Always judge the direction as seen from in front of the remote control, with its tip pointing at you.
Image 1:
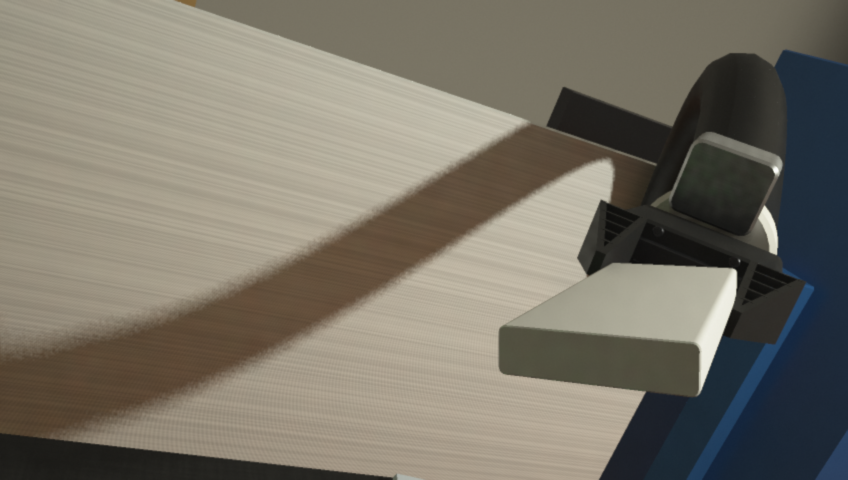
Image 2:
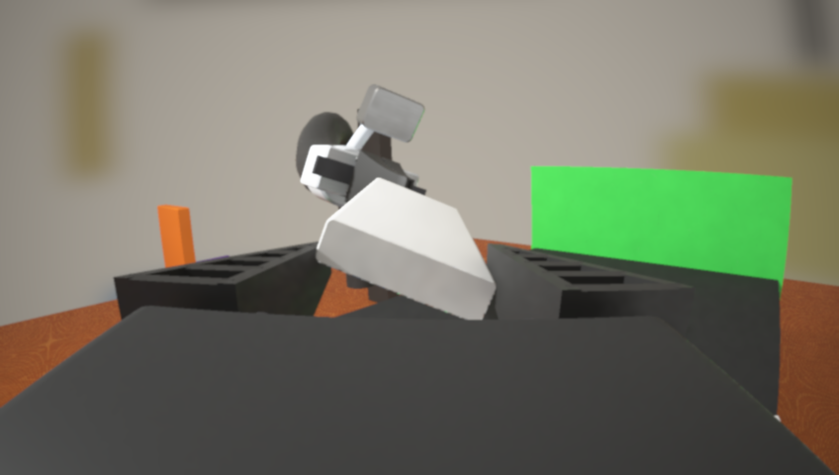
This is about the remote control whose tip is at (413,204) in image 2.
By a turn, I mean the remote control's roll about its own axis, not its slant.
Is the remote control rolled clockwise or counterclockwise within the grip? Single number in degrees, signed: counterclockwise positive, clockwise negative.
21

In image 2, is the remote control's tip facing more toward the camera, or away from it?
Away
